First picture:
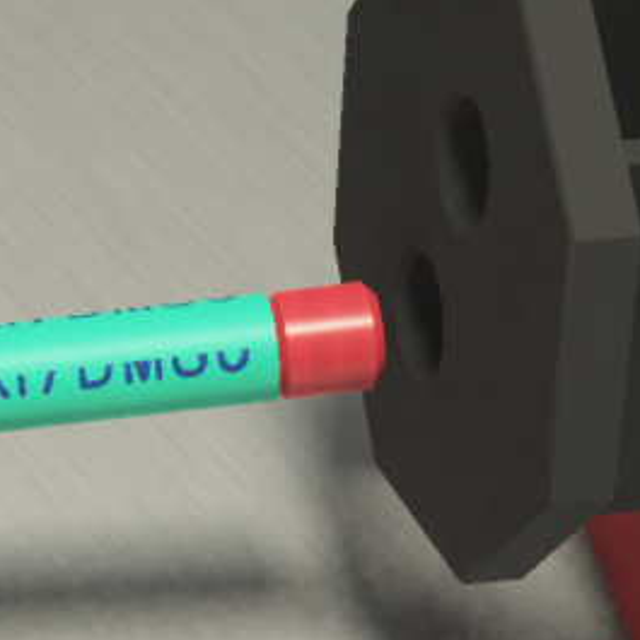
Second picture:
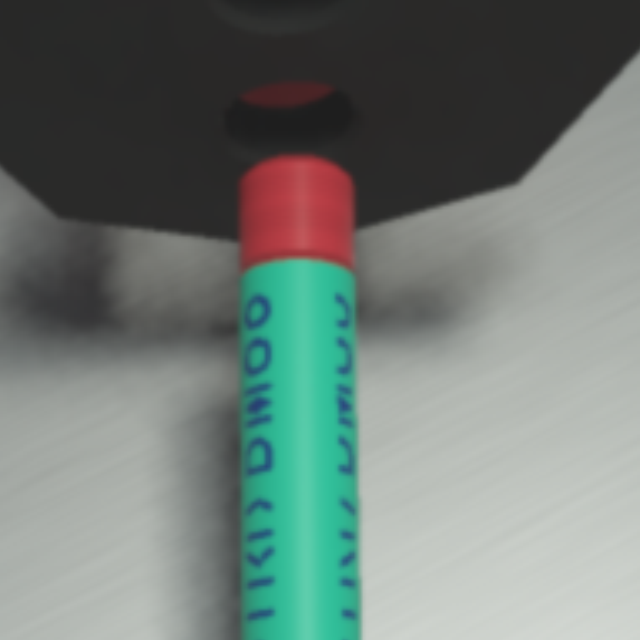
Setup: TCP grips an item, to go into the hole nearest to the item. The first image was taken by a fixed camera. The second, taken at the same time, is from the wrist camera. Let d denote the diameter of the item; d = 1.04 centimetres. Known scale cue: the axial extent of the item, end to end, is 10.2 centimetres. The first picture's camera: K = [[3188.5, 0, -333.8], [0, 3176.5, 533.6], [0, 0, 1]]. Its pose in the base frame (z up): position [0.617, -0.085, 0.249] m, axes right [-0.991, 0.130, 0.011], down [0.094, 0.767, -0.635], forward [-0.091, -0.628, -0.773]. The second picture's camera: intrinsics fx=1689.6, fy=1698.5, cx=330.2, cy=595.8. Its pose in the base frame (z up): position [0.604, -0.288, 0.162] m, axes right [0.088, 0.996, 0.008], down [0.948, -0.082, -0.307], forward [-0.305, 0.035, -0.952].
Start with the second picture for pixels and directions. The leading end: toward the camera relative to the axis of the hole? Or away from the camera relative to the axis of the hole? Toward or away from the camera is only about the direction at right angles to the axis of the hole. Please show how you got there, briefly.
The second picture: leading end at [295, 176], hole at [289, 126]
The first picture: leading end at [375, 334], hole at [418, 315]
Let g be the gap along the axis, d the offset away from the second picture's camera, and s the offset to the right in the second picture
s ≈ 0.1 mm
In the second picture it looks 4.4 mm out along the axis: 0.84 g + 0.55 d = 4.4
In the first picture it looks 1.5 mm across the axis (down is positive): 0.7 d + 0.72 s = 1.5
Solving: g = 3.9 mm, d = 2.0 mm
Answer: Away

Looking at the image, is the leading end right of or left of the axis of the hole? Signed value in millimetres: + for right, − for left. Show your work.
Leading end at [295, 176], hole at [289, 126]
Gap along the axis ≈ 3.9 mm
Pushed straight in, it lands at [292, 139]
Its miss has a component of 1.2 px right
Scale that way ≈ 10.92 px/mm
Offset = 1.2 / 10.92 = 0.1 mm
Answer: +0.1

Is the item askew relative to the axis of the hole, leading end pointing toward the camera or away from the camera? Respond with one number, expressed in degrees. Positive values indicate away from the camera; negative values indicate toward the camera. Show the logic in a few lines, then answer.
If it were straight, the item would be seen about 58° from end-on
It's seen about 65° from end-on
Its rear end leans 65 - 58 = 7° away from the camera, so its leading end points toward the camera
Answer: -7

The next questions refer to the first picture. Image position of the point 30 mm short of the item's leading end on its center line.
[62, 370]

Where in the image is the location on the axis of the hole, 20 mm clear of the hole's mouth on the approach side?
[213, 333]

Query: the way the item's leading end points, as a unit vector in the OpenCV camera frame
[0.99, -0.11, -0.04]

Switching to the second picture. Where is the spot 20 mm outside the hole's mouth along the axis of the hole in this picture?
[308, 325]

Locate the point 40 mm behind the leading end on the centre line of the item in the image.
[301, 608]

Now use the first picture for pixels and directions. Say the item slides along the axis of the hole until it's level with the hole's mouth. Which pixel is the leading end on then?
[415, 331]

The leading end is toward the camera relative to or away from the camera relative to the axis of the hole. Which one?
Away

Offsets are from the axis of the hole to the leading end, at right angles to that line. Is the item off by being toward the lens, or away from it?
Away from the lens, 1.4 mm.
